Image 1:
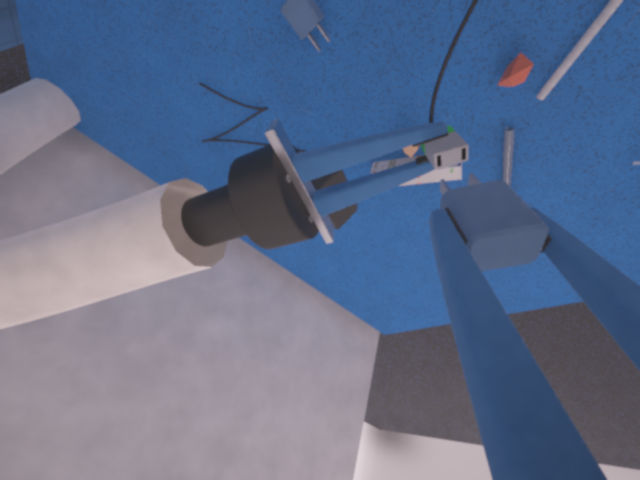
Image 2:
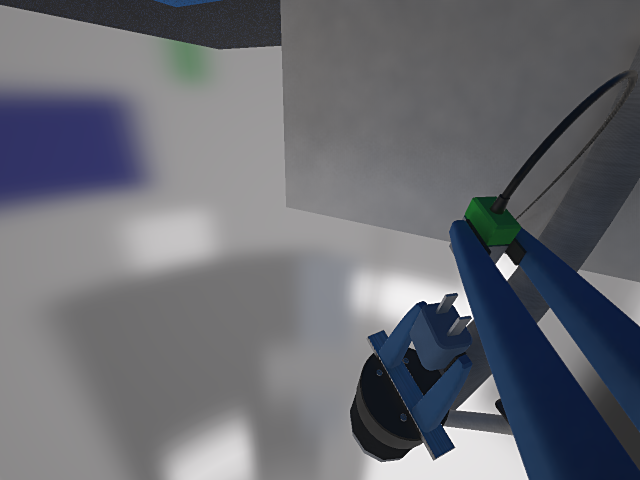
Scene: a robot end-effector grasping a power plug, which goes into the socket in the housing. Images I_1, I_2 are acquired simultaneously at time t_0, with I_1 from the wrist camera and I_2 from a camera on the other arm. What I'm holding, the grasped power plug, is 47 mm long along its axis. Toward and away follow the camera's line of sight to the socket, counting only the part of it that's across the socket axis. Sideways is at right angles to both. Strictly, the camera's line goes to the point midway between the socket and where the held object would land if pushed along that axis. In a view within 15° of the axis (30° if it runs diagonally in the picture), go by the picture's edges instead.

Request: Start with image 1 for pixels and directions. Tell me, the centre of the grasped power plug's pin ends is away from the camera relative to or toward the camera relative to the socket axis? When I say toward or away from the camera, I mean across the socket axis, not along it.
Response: Toward
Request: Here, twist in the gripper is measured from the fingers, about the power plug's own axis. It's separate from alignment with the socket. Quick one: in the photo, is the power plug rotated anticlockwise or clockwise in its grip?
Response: It's rotated anticlockwise in its grip.
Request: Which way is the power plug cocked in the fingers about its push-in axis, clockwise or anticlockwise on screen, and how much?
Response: anticlockwise, 12.7°
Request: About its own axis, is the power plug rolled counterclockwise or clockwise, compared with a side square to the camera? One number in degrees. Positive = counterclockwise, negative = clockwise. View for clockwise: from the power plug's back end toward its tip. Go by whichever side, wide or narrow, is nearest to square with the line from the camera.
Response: -29.8
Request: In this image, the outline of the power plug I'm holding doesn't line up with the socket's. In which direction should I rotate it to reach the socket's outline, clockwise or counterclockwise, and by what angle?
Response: Counterclockwise, 4.8°.
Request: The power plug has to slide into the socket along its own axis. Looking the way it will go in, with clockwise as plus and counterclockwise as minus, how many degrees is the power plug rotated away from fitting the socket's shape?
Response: +4.8°
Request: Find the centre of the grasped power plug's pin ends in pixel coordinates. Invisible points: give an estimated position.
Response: (455, 181)
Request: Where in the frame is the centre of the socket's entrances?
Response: (451, 157)
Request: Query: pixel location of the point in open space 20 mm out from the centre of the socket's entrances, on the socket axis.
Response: (465, 176)
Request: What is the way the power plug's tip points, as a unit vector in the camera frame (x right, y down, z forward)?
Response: [-0.01, -0.66, 0.75]
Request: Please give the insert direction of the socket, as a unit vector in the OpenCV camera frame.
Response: [-0.01, -0.66, 0.75]
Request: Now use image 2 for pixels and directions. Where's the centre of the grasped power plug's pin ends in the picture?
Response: (458, 305)
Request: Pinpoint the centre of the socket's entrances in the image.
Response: (467, 260)
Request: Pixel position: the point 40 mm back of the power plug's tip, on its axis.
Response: (433, 342)
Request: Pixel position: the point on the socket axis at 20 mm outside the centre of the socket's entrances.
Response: (451, 287)
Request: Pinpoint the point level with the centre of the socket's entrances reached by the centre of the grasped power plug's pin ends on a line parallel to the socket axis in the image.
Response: (480, 272)
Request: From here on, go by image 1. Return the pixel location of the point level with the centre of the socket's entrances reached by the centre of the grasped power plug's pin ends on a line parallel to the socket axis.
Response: (438, 156)
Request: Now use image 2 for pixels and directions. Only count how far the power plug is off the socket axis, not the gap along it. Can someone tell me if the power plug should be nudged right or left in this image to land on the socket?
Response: It should be nudged left.
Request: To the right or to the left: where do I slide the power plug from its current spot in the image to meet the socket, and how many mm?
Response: To the left, 6.7 mm
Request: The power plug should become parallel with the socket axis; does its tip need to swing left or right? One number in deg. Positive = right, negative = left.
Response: 0.0
